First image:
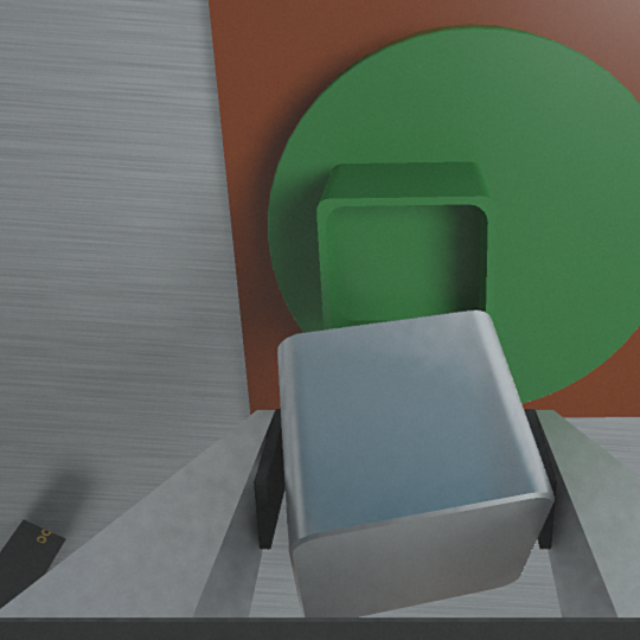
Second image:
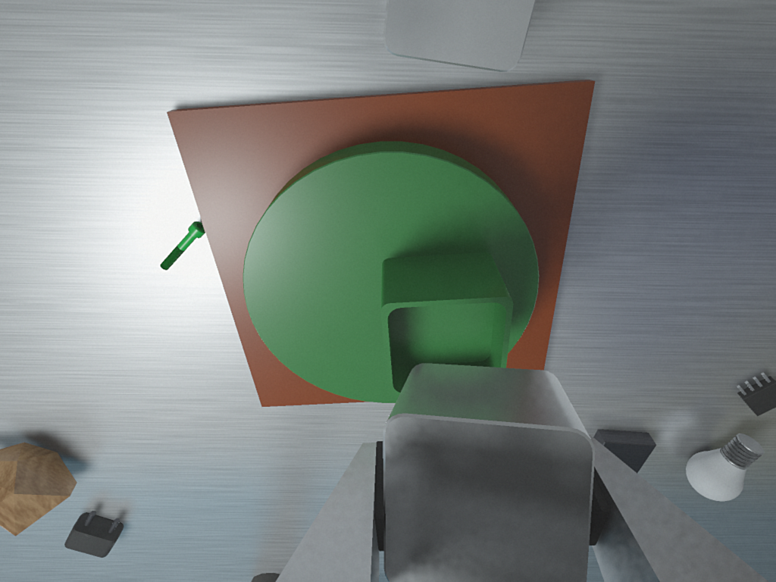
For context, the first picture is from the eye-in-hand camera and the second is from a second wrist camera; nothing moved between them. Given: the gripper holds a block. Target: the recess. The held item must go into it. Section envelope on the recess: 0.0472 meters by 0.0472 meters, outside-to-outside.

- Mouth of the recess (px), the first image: (407, 280)
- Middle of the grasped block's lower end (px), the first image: (385, 380)
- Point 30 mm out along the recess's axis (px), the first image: (408, 331)
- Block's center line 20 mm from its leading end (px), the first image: (401, 463)
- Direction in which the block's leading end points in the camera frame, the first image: [-0.19, -0.66, 0.73]
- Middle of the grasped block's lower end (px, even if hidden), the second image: (480, 435)
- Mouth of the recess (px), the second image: (446, 351)
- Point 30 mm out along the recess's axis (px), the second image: (456, 405)
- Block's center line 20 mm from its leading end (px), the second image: (481, 469)
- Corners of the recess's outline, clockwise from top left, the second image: (386, 308), (507, 301), (498, 389), (393, 394)
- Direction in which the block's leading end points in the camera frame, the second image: [0.21, -0.13, 0.97]
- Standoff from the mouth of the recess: 46.1 mm
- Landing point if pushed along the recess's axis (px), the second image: (459, 344)
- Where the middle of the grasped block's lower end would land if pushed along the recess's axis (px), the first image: (389, 291)
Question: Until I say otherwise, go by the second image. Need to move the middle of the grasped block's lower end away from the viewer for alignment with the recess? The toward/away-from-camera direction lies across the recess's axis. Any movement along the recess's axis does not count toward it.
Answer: Yes
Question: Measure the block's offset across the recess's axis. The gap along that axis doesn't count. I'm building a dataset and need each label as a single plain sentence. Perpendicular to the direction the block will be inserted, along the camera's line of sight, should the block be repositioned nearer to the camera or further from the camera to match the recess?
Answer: It should be repositioned further from the camera.
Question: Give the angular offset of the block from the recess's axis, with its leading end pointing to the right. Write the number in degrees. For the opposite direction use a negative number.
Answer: 6
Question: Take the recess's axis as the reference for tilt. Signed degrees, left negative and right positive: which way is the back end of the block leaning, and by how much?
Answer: -6°
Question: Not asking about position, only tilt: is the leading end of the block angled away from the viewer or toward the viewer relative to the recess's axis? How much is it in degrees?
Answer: Away, 26 deg
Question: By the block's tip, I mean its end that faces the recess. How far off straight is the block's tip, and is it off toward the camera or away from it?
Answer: 26°, away from the camera
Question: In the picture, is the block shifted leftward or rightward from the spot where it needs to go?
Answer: It's shifted rightward.
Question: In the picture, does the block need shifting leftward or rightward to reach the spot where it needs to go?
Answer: It needs shifting leftward.
